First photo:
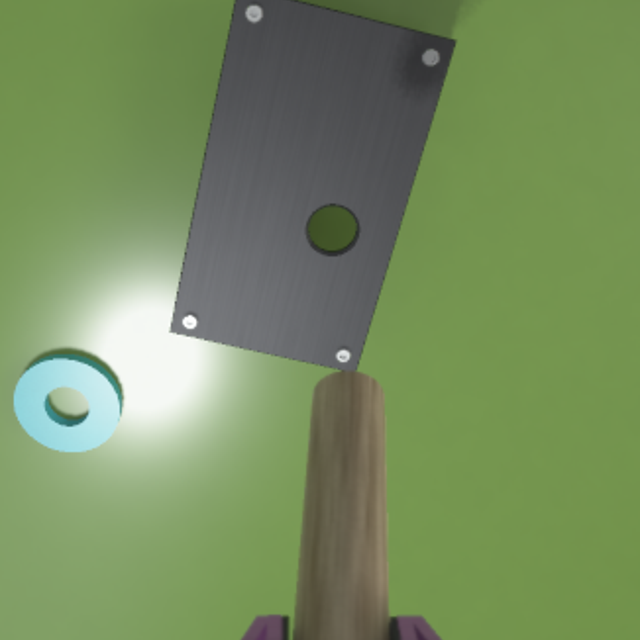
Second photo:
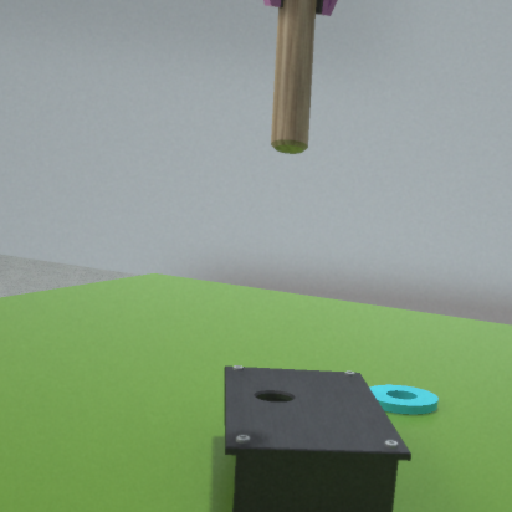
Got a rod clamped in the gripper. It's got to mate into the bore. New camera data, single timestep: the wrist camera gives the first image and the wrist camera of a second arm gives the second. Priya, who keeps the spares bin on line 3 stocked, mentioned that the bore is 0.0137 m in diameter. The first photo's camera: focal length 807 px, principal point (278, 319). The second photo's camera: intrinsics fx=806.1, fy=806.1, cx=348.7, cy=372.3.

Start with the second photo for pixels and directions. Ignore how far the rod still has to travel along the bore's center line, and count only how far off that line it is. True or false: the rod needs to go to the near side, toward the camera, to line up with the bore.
True
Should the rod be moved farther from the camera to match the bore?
No
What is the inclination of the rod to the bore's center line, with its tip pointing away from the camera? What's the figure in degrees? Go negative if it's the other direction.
-16
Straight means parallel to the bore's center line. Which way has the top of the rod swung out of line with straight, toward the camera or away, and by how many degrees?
Away from the camera, 16°
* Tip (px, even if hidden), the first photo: (348, 392)
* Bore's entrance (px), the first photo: (332, 230)
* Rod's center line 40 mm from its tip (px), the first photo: (342, 580)
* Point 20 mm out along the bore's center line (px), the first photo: (335, 252)
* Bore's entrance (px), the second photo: (274, 396)
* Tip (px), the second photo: (289, 149)
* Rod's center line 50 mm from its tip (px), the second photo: (297, 9)
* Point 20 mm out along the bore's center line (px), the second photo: (278, 343)
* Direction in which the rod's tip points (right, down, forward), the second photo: [-0.05, 1.00, -0.02]
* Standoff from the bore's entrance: 89 mm
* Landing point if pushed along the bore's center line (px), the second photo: (272, 392)
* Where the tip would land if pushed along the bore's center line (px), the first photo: (330, 246)
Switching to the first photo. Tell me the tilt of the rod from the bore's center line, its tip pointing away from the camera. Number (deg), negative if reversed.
-14
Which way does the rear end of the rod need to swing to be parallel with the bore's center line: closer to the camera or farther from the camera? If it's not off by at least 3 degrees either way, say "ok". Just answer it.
Closer
